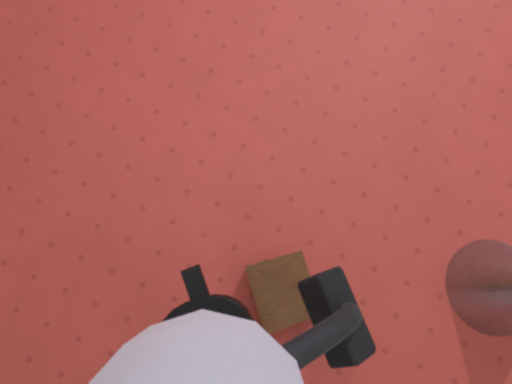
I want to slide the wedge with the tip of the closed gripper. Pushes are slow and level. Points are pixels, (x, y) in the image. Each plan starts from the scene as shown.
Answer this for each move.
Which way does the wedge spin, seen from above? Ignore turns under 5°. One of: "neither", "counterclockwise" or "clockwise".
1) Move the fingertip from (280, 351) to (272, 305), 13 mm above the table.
clockwise
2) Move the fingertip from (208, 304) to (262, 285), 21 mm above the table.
clockwise
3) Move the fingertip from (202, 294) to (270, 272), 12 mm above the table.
clockwise
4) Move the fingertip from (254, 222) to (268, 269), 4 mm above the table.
neither
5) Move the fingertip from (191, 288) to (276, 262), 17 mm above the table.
clockwise
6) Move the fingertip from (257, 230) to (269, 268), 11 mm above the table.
neither
